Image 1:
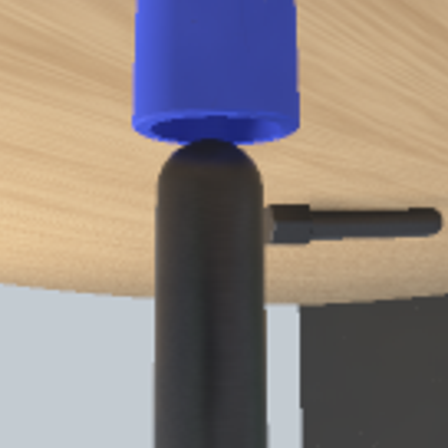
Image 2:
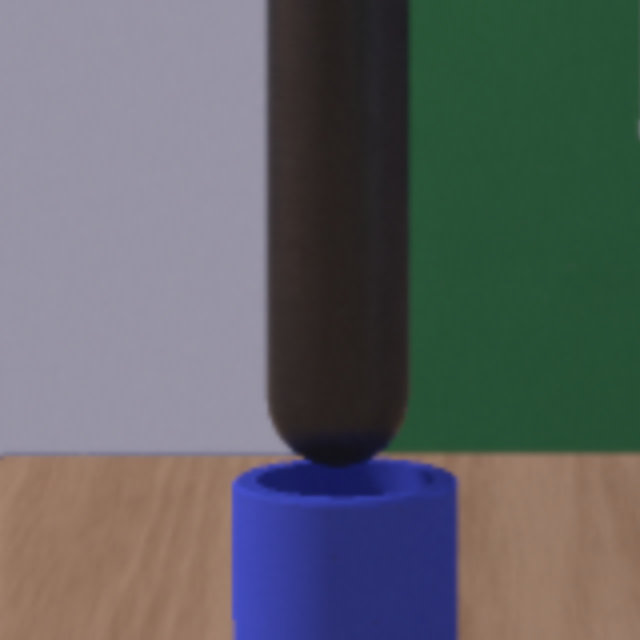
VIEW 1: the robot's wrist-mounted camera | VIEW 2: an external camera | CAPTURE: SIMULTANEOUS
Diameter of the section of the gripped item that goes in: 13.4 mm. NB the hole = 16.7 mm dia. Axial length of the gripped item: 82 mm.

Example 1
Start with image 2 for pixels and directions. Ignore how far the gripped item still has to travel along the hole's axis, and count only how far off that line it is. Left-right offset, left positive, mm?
0.7 mm
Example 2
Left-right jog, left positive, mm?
-0.7 mm
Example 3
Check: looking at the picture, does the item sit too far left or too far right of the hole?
Too far left
